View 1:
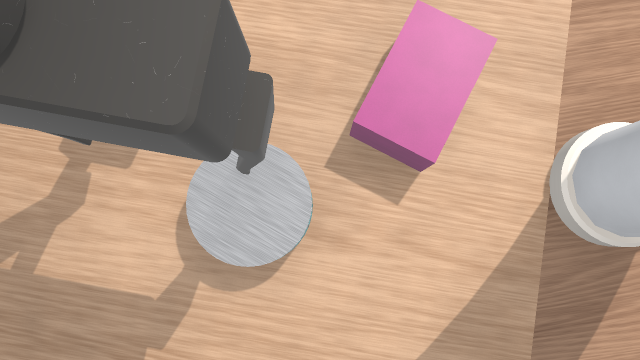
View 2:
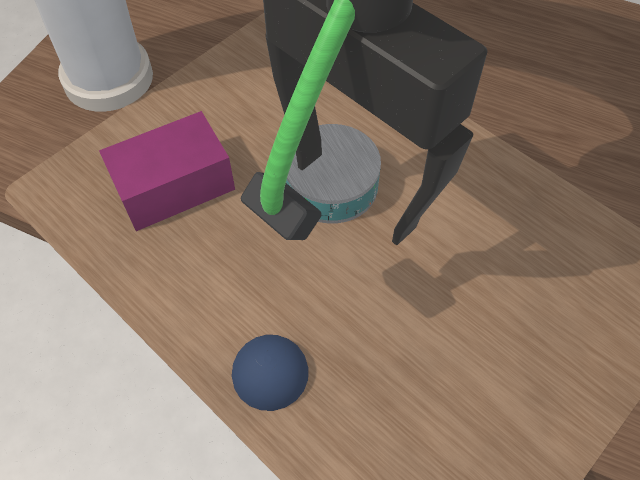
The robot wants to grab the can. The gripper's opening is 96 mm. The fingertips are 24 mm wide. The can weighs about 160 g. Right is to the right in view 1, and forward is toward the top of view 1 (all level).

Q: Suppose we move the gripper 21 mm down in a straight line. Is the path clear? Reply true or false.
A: true
